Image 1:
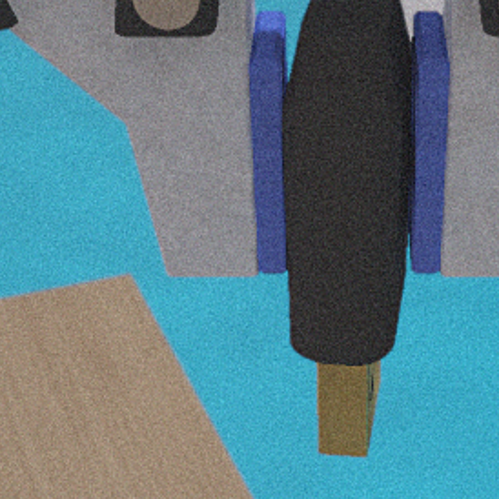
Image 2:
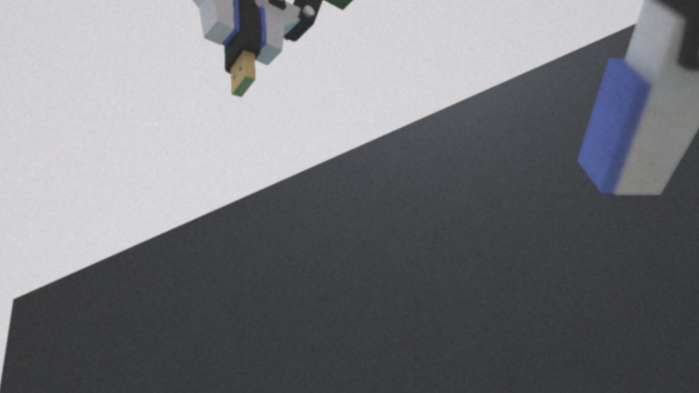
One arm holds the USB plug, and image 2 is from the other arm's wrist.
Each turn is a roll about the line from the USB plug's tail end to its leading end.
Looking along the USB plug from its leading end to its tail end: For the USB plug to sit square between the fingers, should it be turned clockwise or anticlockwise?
clockwise
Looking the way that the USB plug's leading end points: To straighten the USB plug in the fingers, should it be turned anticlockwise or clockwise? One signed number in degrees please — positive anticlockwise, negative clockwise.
+7
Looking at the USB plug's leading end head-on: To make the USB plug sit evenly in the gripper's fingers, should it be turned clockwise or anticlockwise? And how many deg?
clockwise, 7 degrees
